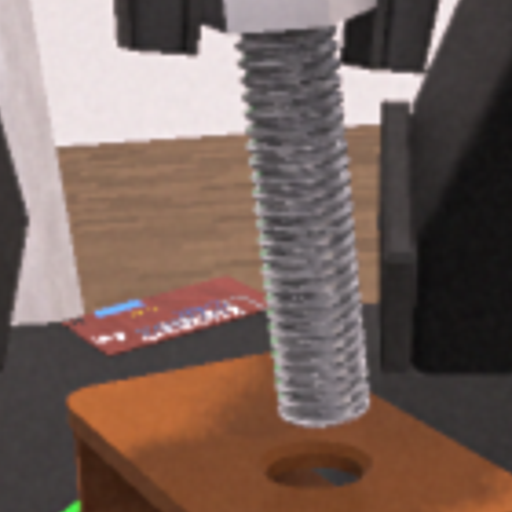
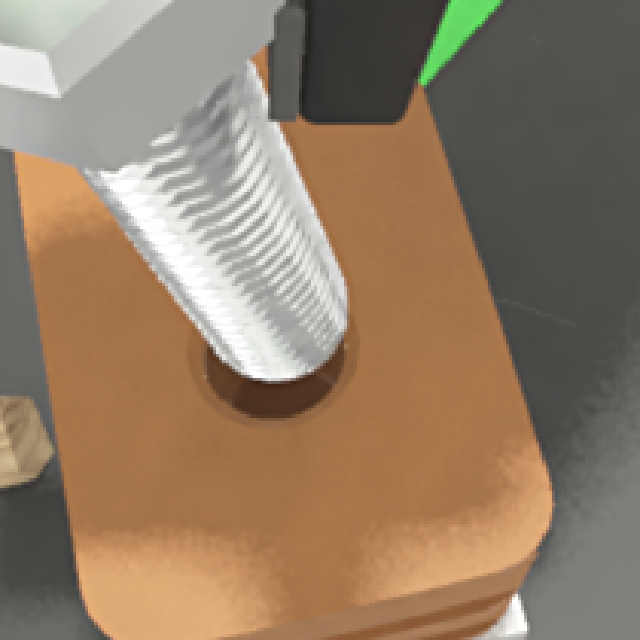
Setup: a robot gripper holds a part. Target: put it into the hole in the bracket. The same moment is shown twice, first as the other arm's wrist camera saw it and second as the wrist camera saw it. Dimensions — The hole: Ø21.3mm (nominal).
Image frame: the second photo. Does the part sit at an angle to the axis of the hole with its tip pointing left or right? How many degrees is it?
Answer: right, 7°

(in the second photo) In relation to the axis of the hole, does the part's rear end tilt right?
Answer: no

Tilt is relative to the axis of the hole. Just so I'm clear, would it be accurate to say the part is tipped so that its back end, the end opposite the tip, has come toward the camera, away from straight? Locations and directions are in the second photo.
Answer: Yes

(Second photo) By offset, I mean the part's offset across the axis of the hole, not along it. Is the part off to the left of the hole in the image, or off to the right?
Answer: It's off to the right.
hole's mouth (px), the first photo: [314, 463]
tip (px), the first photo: [324, 407]
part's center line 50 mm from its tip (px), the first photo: [301, 182]
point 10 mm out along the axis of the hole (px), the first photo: [314, 420]
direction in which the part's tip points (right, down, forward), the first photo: [0.08, 0.88, 0.46]
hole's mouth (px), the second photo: [272, 346]
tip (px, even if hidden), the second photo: [279, 314]
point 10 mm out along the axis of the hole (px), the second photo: [267, 320]
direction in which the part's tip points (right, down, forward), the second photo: [0.23, 0.44, 0.87]
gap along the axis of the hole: 12.9 mm
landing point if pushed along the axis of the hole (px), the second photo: [286, 348]
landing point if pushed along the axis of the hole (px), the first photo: [324, 463]
